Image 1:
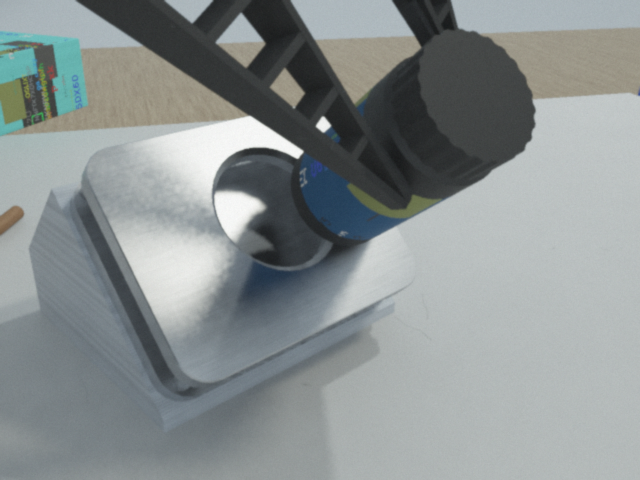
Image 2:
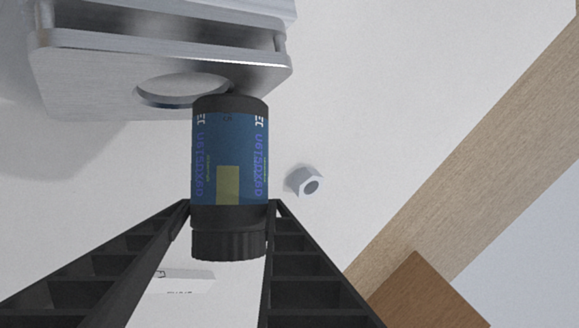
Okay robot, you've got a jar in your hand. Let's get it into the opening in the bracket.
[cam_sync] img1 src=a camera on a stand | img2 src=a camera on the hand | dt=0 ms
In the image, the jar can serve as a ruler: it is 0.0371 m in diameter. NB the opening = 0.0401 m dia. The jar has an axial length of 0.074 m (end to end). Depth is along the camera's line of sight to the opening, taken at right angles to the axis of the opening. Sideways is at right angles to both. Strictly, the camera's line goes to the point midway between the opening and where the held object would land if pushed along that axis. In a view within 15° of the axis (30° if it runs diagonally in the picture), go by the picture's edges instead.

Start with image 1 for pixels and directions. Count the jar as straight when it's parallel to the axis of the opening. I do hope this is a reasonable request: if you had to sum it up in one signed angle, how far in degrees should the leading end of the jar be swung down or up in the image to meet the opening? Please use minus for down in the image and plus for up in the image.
-3.7°
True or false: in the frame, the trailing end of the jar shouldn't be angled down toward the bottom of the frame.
True
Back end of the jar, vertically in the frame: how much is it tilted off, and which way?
3.7°, down
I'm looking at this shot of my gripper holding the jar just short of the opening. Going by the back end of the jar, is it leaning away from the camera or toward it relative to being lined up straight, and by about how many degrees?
Toward the camera, 9.5°
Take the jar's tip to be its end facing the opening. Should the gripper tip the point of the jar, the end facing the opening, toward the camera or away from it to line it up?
Toward the camera
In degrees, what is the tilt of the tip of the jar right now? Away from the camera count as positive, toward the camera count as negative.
+9.5°
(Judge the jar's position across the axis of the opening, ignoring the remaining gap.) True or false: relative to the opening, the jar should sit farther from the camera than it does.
False
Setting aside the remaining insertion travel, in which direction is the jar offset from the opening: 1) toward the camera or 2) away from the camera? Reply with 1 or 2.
2
